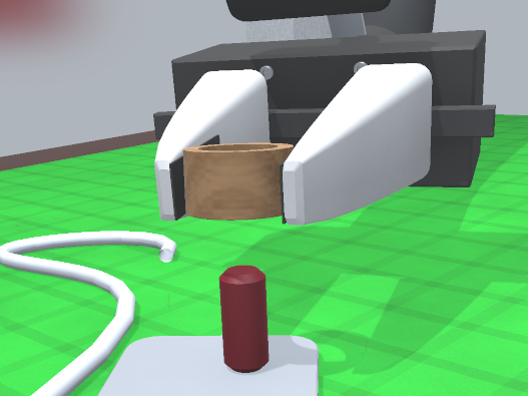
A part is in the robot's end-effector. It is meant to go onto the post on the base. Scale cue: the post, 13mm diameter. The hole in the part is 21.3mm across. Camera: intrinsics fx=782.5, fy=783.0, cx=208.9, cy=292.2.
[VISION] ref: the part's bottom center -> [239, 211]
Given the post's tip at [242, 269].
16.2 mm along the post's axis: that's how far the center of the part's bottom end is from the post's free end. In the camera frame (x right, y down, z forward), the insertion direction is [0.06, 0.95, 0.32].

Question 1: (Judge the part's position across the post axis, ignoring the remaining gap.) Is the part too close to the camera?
No.

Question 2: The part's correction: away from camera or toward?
Toward the camera.

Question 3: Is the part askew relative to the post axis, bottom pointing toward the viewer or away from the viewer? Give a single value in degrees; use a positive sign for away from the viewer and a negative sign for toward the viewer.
-4

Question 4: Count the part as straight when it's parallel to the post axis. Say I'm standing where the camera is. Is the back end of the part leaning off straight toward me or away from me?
Away

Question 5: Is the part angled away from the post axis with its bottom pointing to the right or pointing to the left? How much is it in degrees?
1 deg left

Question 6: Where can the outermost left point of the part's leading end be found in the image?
[185, 212]

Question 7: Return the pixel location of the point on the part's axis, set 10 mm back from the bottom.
[238, 174]

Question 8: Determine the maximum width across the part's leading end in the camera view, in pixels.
108

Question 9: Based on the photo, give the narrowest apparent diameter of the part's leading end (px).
17

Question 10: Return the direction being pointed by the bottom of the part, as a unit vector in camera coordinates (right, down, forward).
[0.04, 0.97, 0.26]

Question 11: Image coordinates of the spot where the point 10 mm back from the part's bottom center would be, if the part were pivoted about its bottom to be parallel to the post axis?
[237, 174]

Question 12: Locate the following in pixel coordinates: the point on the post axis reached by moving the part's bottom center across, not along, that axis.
[239, 212]
